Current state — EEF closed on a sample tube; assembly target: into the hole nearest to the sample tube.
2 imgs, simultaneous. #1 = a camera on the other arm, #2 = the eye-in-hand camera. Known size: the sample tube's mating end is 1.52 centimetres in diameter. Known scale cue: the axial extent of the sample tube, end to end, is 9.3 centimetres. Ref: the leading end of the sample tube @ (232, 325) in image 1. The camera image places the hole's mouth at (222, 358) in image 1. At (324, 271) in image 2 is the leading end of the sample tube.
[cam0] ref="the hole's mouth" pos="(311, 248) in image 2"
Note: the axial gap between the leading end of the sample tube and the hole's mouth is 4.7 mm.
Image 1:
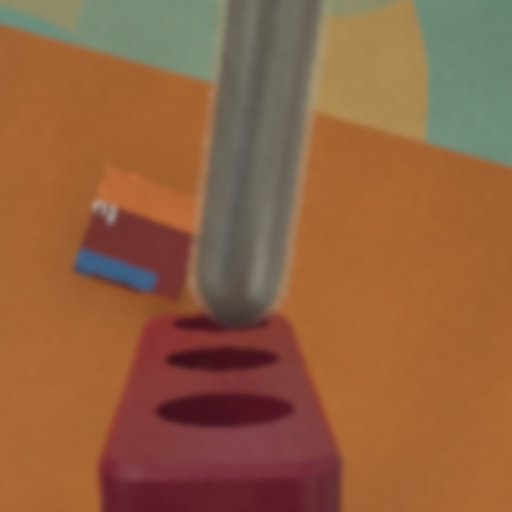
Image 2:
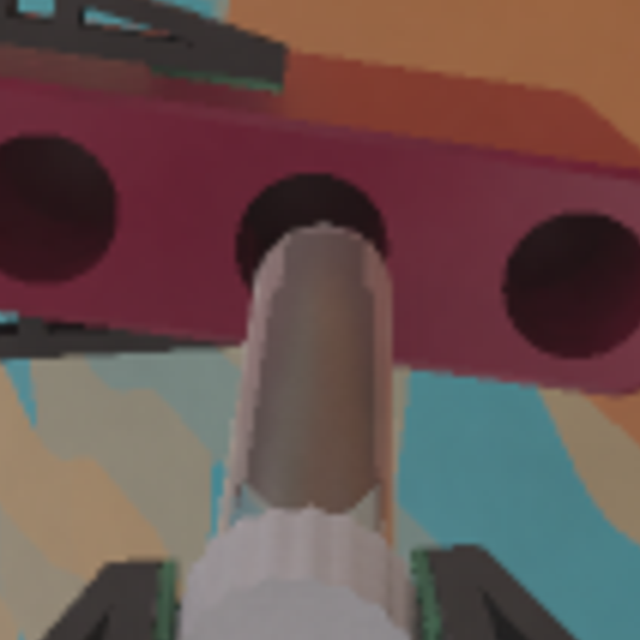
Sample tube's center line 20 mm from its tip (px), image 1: (250, 191)
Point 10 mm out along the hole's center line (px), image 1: (221, 292)
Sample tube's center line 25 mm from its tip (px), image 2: (319, 352)
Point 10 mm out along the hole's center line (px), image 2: (313, 265)
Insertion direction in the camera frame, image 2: [-0.02, -0.29, 0.96]
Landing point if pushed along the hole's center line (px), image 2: (323, 263)
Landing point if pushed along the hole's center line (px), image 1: (232, 356)
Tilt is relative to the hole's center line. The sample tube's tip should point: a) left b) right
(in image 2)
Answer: a
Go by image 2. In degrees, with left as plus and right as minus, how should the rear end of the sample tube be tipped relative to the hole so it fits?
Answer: -3°
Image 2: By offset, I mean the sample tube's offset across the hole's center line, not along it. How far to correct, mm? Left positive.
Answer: 1.4 mm
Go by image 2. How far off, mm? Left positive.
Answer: -1.4 mm
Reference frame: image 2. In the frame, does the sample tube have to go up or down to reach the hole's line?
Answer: It has to go up in the frame.
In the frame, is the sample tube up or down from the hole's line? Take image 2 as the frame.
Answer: It's down from the line in the frame.
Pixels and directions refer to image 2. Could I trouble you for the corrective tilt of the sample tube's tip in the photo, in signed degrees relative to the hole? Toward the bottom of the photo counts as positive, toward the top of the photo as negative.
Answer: +8°
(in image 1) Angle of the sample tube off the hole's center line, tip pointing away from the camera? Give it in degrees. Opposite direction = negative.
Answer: 1
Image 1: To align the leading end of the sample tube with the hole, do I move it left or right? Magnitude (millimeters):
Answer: 1.5 mm left
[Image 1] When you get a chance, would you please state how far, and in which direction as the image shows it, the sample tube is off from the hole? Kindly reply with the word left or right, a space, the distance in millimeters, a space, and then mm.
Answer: right 1.5 mm
